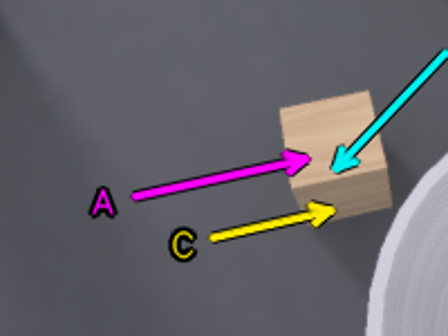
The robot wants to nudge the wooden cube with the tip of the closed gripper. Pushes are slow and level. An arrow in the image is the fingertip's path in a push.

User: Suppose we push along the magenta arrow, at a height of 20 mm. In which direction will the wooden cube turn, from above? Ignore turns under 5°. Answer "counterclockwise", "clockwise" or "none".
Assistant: none
